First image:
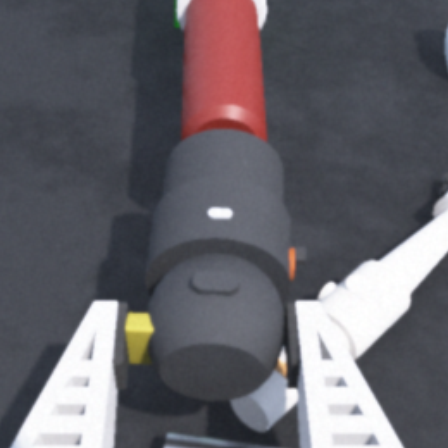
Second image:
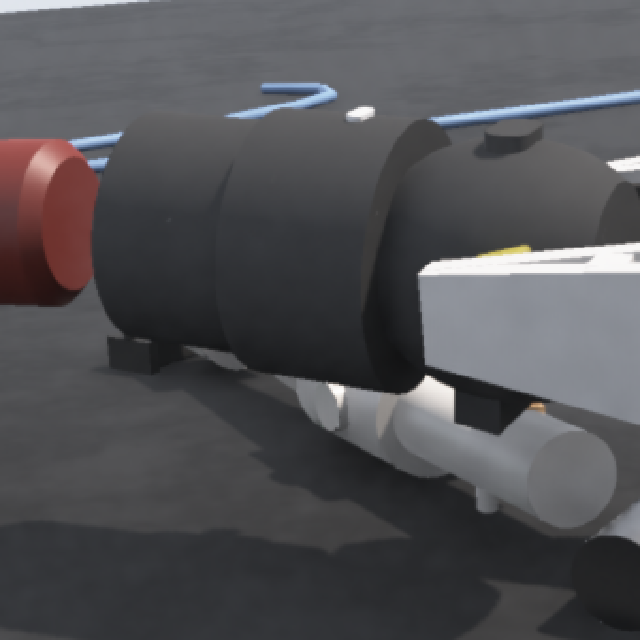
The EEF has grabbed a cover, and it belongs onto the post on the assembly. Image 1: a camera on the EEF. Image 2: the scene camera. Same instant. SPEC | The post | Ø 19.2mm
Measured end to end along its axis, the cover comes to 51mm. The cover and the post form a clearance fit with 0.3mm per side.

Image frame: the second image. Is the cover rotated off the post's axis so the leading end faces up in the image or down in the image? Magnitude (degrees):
up, 5.5 deg

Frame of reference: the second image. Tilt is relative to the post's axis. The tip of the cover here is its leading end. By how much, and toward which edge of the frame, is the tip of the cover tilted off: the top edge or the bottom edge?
5.5° toward the top edge

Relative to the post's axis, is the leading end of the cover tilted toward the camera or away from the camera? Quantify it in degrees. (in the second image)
away, 1.9 deg

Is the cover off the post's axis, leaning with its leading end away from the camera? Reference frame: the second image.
yes
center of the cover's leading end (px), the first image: (224,172)
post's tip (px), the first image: (224,146)
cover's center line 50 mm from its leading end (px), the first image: (212,367)
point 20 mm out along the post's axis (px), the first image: (225,206)
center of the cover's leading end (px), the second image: (147,223)
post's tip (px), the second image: (74,223)
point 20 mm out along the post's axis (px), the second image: (237,225)
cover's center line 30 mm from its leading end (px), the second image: (405,255)
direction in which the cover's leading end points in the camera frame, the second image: [-0.82, -0.07, 0.57]
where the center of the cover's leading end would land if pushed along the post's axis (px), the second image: (74,222)
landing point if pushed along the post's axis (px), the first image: (224,145)
